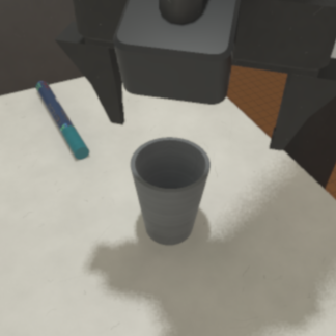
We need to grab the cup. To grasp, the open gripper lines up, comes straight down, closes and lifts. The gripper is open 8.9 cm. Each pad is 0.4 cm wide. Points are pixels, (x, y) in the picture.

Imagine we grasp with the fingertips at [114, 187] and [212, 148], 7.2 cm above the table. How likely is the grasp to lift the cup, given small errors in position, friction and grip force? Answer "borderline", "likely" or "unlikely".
likely
